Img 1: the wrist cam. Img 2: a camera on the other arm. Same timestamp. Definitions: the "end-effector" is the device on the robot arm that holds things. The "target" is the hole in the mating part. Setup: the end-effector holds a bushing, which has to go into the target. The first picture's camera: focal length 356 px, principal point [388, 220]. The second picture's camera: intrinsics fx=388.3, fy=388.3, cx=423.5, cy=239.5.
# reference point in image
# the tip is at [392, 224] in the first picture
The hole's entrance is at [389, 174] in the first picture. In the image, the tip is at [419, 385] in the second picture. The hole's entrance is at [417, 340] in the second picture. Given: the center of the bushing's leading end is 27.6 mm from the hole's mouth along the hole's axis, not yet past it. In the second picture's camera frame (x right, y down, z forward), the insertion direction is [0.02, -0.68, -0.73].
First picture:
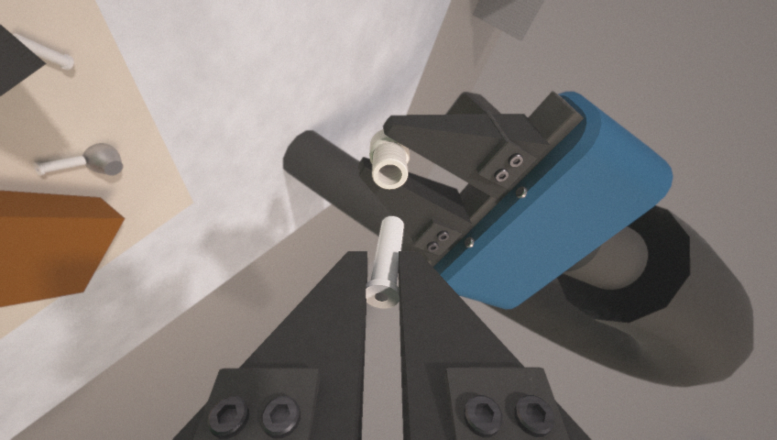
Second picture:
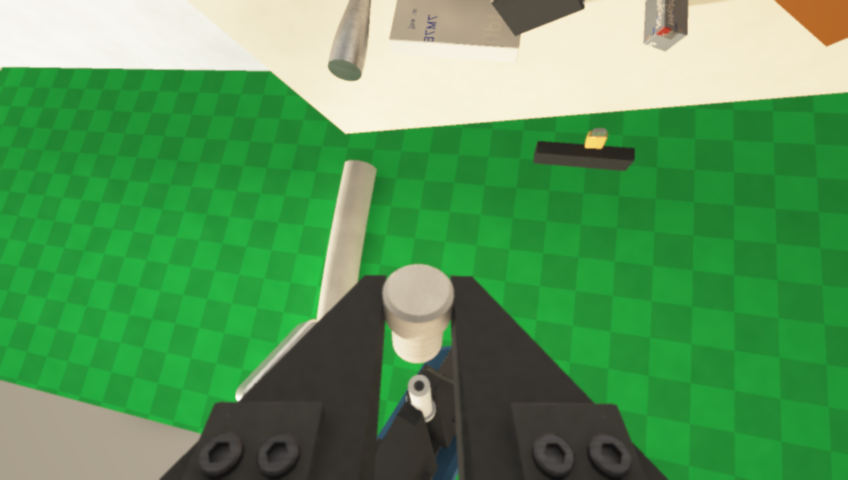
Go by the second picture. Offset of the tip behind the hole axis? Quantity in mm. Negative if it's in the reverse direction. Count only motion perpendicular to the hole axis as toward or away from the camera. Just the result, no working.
-1.1
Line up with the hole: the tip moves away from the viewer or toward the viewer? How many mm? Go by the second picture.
1.1 mm away
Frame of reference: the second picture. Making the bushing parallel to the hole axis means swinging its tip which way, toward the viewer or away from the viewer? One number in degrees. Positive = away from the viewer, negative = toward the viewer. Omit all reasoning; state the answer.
6
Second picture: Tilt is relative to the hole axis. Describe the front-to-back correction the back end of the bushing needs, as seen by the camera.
Leaning toward the camera
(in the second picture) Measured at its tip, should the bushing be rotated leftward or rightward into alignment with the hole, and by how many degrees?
Rightward, 4°
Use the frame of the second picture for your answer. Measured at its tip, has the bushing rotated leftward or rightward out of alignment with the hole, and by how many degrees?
Leftward, 4°
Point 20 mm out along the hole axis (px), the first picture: [390, 207]
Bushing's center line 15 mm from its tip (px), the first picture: [387, 258]
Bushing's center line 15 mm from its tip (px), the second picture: [421, 398]
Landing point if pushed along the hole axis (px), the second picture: [420, 344]
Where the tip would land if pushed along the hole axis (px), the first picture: [391, 177]
